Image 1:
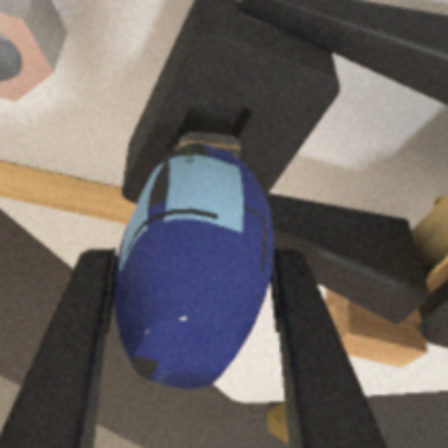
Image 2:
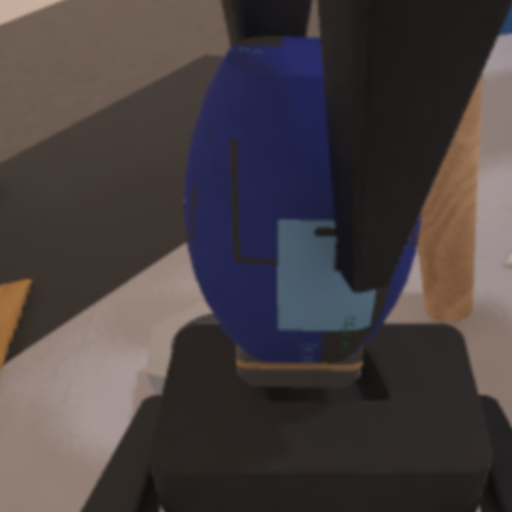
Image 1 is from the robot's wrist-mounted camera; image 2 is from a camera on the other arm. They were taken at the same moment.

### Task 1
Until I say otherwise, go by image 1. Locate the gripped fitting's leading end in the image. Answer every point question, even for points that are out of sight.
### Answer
(200, 157)

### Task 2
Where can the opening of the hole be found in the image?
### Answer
(207, 136)

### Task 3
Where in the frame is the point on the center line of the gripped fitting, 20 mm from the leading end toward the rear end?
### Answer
(194, 225)

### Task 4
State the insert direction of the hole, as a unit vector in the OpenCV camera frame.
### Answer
[0.00, -0.68, 0.73]

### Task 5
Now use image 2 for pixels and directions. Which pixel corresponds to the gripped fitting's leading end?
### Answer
(298, 364)

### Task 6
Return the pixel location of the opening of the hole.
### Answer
(327, 369)

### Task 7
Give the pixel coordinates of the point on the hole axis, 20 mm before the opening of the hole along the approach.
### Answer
(329, 271)

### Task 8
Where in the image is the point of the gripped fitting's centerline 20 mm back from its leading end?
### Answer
(301, 260)

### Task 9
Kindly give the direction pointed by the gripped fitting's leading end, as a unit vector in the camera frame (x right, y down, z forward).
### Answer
[-0.04, 0.78, 0.62]

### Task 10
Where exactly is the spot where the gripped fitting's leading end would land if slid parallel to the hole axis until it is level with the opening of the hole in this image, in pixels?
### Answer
(298, 371)

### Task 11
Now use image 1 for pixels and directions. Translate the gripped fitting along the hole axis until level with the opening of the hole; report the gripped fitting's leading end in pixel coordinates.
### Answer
(200, 152)

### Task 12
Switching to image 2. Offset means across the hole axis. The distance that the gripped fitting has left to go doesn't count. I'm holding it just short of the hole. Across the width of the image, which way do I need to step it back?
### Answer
To the right.

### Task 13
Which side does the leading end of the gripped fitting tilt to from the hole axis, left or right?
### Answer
left

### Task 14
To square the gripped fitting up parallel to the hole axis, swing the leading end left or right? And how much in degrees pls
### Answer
2 deg right

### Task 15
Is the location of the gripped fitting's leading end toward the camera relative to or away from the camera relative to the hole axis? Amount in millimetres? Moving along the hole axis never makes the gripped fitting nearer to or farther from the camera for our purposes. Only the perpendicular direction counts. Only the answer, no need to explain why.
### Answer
0.2 mm toward

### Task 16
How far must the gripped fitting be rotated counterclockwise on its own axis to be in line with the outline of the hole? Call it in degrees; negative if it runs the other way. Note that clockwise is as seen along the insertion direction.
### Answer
-1

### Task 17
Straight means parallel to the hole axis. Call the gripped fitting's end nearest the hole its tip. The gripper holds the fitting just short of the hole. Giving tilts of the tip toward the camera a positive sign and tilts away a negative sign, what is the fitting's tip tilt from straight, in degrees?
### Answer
+3°

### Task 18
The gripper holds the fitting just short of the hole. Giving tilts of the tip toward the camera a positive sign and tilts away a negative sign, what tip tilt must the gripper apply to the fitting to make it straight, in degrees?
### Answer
-3°
